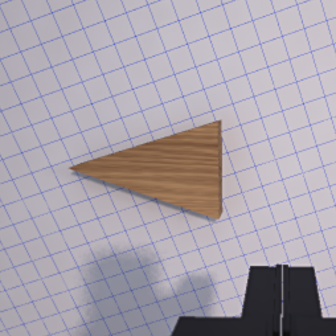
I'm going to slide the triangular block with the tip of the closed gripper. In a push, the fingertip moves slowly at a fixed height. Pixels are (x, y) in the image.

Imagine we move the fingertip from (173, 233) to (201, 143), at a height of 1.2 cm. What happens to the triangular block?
It slides, and turns counterclockwise by about 50° (seen from above).

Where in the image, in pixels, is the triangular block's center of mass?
(171, 168)

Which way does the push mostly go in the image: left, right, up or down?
up
